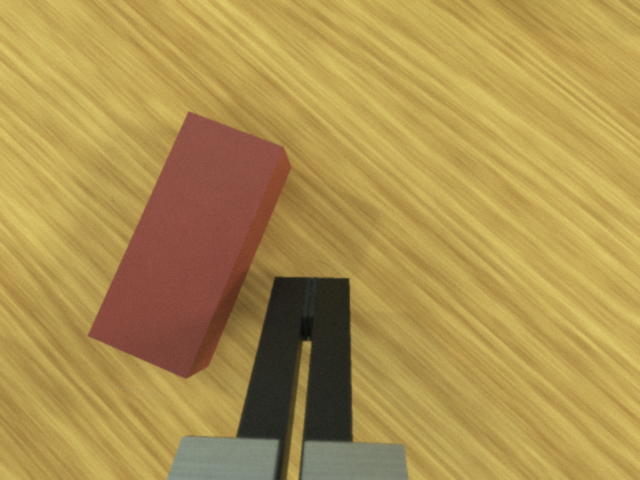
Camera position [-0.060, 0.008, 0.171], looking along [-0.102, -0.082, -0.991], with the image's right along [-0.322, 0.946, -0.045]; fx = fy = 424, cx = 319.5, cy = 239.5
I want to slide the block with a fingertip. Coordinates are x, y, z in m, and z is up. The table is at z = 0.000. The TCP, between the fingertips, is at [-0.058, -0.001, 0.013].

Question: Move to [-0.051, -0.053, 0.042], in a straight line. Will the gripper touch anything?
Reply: Yes

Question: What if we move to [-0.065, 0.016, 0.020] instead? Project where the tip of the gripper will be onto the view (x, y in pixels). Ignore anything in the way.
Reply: [364, 287]
